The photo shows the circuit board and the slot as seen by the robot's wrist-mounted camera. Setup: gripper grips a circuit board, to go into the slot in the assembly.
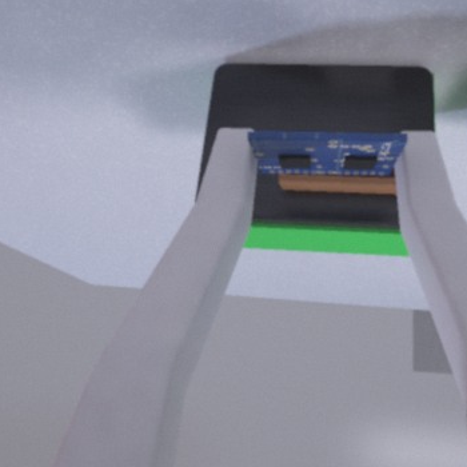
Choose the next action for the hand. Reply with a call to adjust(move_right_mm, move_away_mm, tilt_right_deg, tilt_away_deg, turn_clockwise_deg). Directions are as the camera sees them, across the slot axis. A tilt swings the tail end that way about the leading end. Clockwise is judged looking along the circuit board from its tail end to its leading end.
adjust(5.3, 3.6, -3, 7, 2)
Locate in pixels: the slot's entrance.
[346, 171]
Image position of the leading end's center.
[325, 171]
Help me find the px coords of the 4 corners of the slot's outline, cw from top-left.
[287, 163], [407, 168], [407, 178], [286, 174]
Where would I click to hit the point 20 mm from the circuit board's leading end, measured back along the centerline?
[326, 150]
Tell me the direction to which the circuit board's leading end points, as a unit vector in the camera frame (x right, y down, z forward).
[0.02, 0.29, 0.96]
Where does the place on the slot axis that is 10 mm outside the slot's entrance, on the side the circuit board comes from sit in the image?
[345, 158]
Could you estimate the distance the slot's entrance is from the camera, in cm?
15.3 cm
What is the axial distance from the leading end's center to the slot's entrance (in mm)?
13
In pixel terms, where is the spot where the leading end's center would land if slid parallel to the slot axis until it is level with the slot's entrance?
[328, 186]
